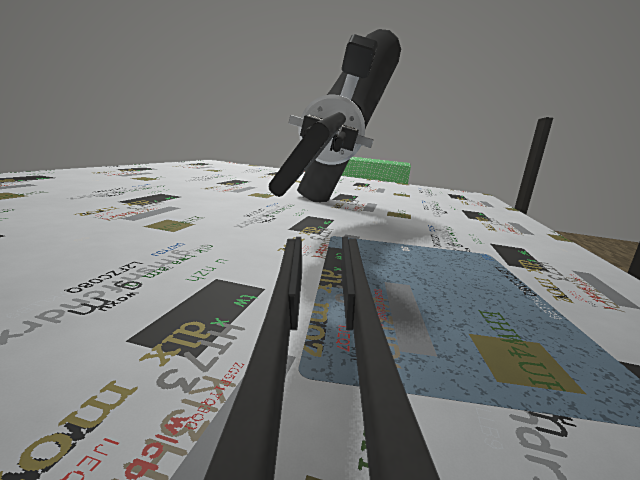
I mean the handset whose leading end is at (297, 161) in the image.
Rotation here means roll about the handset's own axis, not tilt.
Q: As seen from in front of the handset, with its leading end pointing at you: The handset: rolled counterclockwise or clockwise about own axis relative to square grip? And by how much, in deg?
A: 23° clockwise

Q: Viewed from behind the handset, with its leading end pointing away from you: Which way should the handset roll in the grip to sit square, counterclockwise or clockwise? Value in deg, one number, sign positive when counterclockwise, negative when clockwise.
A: -23

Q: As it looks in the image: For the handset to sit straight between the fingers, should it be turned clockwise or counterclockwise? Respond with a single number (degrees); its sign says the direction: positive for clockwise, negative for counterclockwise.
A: -23
